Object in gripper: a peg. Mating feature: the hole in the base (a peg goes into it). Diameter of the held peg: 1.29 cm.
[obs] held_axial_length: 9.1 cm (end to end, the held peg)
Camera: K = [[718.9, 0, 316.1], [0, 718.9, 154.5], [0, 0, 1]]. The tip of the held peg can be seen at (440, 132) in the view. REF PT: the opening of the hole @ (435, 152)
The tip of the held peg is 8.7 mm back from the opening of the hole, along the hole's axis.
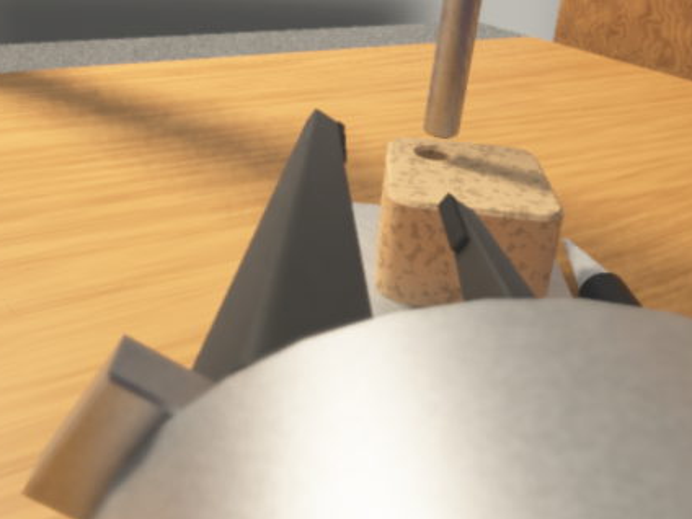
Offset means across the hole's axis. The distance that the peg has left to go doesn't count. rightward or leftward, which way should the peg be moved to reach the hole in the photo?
leftward

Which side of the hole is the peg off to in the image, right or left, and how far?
Right, 0.9 mm

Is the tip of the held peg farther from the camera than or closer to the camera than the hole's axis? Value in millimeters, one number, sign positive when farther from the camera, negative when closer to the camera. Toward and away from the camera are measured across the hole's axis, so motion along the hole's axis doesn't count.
-1.9
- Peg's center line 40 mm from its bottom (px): (458, 22)
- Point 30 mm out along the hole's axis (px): (446, 73)
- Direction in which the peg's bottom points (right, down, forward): [-0.08, 0.92, 0.39]
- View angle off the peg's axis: 70 deg
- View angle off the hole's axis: 70 deg
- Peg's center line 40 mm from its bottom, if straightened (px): (456, 22)
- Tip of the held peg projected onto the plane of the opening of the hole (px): (437, 154)
